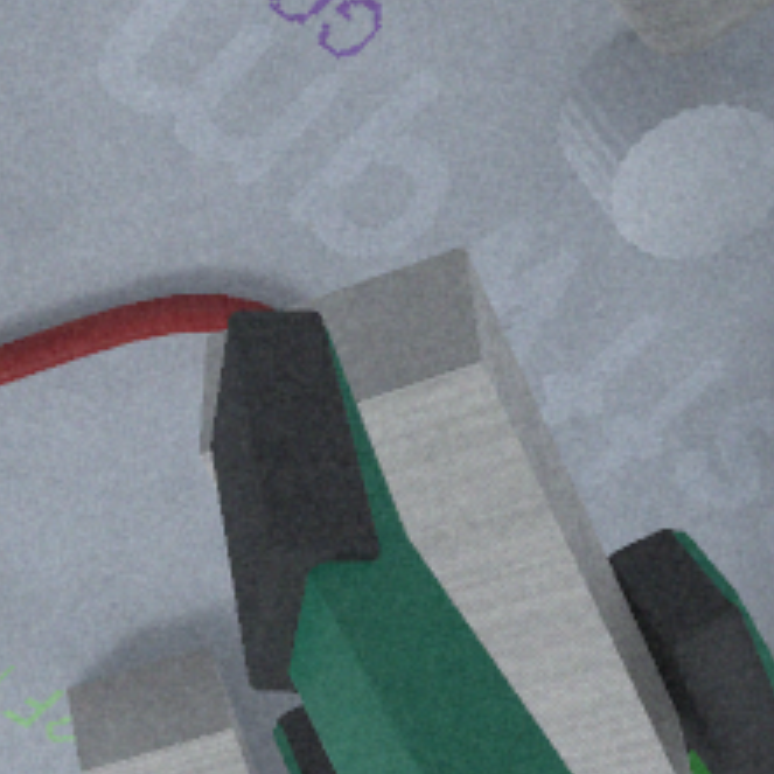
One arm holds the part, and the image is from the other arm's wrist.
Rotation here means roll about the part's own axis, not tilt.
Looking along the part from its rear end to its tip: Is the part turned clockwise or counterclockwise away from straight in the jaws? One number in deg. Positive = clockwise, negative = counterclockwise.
-16
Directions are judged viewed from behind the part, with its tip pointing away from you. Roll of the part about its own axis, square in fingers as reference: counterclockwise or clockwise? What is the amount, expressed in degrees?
16 deg counterclockwise
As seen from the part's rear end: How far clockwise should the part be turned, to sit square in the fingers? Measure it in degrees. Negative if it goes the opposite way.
+16
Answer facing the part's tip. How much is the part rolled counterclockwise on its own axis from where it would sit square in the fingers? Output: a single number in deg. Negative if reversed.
-16
